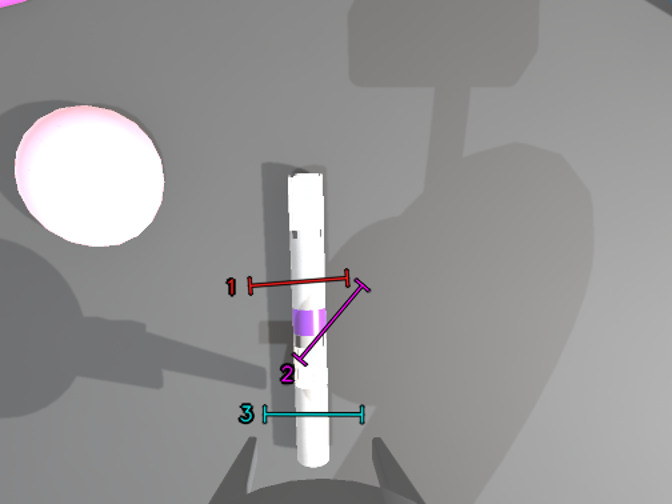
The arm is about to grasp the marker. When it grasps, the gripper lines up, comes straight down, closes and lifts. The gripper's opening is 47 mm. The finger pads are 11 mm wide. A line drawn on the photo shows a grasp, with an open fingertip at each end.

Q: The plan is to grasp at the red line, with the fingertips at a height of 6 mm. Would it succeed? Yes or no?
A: Yes
